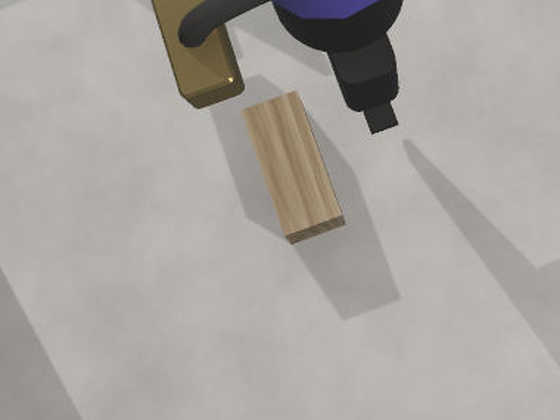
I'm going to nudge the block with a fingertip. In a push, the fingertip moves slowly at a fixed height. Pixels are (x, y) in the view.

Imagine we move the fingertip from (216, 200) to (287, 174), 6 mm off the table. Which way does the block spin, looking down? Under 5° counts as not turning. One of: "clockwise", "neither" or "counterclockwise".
neither
